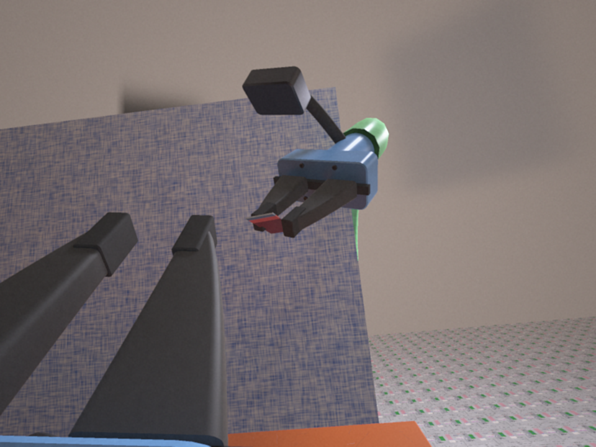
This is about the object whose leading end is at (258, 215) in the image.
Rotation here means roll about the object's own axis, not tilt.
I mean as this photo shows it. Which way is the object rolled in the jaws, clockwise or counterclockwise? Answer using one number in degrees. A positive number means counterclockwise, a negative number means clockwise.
18
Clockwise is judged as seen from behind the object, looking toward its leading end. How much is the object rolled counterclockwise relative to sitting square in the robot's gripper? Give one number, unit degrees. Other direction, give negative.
-18
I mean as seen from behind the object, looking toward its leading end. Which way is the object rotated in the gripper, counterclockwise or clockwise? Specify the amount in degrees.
18 degrees clockwise
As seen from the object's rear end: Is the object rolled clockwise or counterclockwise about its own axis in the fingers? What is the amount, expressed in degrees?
18 degrees clockwise
